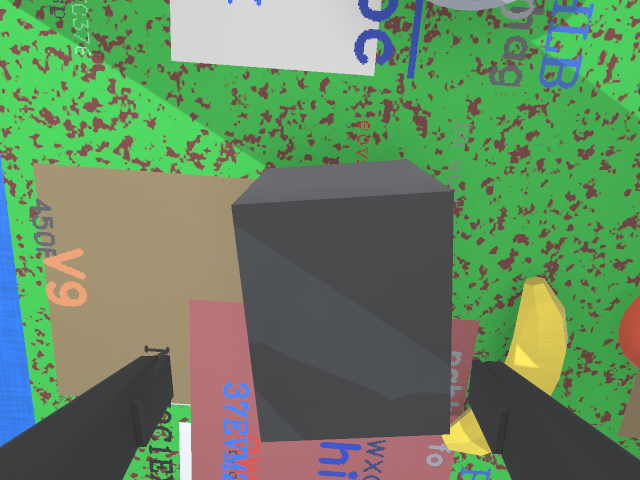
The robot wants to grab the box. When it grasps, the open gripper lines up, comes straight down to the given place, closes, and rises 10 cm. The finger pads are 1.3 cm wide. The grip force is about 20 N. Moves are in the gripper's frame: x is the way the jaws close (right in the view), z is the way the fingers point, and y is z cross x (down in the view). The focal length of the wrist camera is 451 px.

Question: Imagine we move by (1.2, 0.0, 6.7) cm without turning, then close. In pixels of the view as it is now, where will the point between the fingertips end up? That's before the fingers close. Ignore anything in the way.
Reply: (352, 284)

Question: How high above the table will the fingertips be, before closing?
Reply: 4.7 cm

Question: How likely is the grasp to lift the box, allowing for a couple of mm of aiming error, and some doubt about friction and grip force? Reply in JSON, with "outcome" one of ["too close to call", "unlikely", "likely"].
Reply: {"outcome": "likely"}

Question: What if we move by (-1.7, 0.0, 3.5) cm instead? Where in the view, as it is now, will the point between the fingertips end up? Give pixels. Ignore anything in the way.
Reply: (272, 319)

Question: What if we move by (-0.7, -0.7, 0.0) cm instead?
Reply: (293, 353)
